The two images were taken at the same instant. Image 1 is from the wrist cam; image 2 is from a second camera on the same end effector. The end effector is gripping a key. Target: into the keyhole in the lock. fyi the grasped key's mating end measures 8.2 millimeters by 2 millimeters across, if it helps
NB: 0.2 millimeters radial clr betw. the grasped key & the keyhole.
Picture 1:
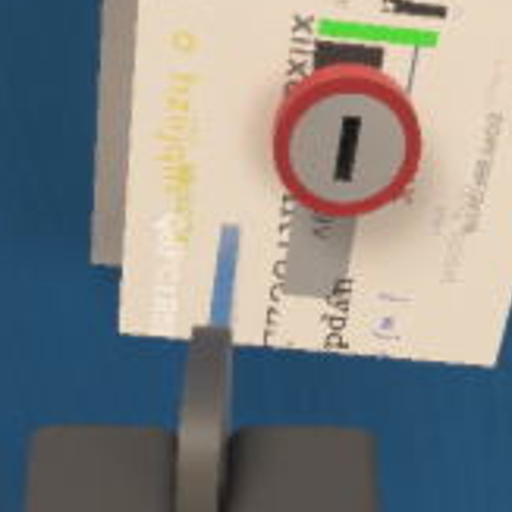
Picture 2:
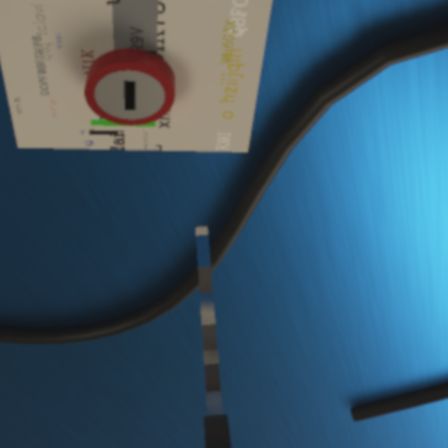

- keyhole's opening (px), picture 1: [347, 149]
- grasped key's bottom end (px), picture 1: [232, 246]
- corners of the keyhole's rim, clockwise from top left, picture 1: [343, 115], [362, 117], [351, 182], [332, 180]
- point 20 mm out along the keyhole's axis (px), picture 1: [359, 223]
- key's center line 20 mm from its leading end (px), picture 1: [220, 347]
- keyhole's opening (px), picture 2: [129, 95]
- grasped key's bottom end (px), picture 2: [201, 231]
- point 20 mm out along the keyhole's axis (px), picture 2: [120, 178]
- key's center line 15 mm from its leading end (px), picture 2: [208, 323]
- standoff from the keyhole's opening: 29.8 mm
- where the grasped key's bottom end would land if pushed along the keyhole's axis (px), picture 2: [199, 99]
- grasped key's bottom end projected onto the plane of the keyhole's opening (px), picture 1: [232, 132]

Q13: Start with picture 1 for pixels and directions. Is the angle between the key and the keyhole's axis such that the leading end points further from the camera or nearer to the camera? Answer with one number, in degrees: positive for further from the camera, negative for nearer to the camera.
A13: +1

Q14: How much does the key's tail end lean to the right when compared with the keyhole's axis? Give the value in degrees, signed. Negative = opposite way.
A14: -3

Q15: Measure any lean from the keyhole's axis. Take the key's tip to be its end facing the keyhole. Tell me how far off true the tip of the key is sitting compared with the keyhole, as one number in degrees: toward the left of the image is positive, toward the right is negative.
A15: -3°

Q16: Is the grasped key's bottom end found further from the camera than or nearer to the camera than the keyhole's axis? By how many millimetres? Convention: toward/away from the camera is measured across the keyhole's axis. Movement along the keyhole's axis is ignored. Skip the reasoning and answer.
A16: nearer, 3.6 mm

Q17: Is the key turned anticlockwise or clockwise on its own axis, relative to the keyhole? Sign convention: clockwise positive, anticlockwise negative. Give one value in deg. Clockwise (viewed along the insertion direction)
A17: -5

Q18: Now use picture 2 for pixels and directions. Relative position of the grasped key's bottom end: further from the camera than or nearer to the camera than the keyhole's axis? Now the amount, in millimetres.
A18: further, 0.5 mm

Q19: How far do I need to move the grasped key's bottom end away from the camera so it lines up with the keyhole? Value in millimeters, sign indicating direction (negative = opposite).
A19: -0.5

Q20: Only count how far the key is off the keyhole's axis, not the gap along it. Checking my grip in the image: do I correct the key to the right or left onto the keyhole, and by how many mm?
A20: Left, 14.3 mm

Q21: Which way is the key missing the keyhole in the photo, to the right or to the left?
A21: It's missing it to the right.
